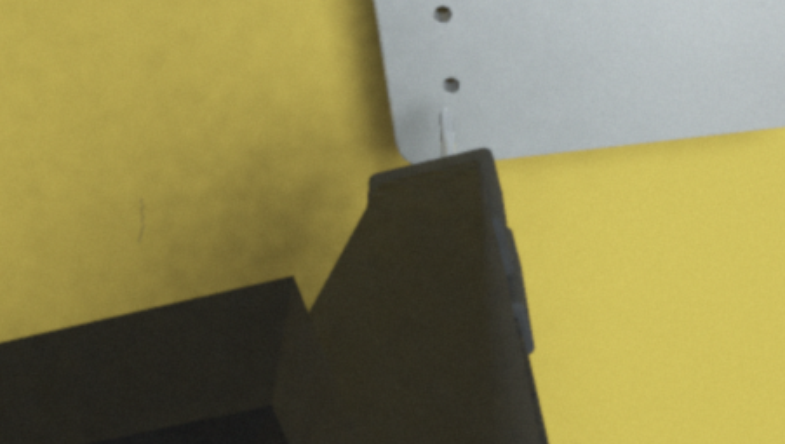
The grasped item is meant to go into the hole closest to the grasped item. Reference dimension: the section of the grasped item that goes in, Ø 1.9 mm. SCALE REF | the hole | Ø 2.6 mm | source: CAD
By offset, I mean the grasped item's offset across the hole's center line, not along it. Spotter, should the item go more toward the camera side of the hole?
Yes
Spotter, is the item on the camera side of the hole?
No
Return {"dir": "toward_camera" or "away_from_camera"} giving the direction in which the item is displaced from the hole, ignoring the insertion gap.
{"dir": "away_from_camera"}
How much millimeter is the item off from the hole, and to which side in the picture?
1.1 mm to the left
